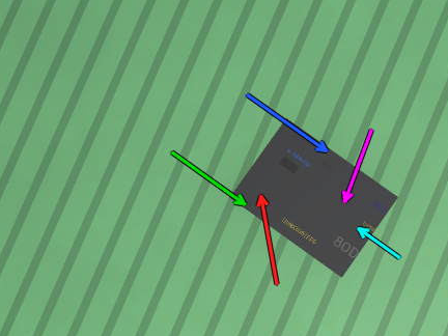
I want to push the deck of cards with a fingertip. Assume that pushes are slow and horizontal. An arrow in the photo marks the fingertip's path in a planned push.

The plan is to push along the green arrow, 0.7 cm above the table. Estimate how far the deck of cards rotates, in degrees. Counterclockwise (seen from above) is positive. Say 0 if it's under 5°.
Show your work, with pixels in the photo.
The push goes from (172, 152) to (244, 203).
In the photo, it goes mostly right.
The center of mass is at (314, 196).
The push's line passes below the center of mass.
Pushing right, below the center of mass, turns it counterclockwise.
Answer: 15
